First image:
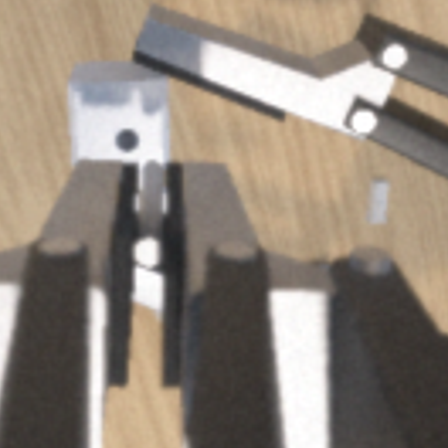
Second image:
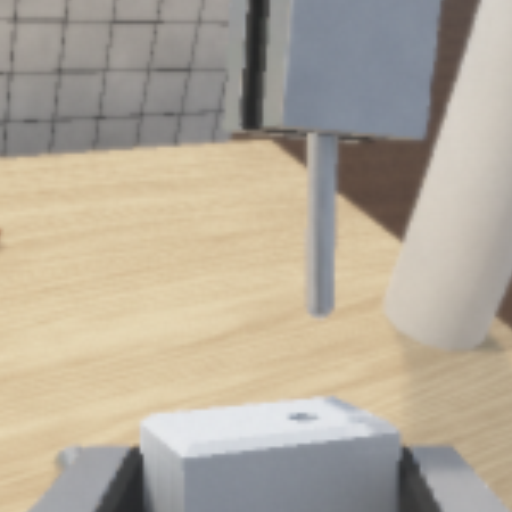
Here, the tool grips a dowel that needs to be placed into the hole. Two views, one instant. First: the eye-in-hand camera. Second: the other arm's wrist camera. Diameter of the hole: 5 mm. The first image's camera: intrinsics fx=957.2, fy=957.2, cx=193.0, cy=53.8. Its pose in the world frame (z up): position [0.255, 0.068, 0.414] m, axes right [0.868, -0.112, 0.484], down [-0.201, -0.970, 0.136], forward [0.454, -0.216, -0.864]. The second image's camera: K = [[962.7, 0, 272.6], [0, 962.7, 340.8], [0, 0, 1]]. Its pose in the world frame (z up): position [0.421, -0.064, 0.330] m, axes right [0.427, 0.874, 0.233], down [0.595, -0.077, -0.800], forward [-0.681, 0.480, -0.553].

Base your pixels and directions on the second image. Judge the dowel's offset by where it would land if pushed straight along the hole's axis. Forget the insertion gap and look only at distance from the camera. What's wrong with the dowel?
Too close to the camera.

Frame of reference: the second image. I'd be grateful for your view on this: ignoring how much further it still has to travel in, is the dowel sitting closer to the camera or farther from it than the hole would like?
closer

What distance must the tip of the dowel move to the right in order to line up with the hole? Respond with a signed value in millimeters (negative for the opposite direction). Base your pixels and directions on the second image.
-2

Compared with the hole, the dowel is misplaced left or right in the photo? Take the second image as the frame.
Right
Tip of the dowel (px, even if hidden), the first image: (152, 167)
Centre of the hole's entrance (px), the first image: (127, 140)
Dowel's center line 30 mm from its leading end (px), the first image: (150, 229)
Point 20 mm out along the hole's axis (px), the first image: (122, 173)
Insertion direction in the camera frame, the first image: [-0.03, -0.21, 0.98]
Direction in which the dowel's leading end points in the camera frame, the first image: [-0.03, -0.21, 0.98]
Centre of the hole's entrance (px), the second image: (303, 416)
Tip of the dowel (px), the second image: (319, 318)
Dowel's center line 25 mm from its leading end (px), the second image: (322, 143)
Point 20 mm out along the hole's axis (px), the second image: (305, 287)
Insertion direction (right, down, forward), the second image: [-0.01, 0.98, 0.17]
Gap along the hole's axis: 16 mm
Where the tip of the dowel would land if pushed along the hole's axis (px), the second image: (317, 425)
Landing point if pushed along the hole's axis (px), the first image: (153, 141)
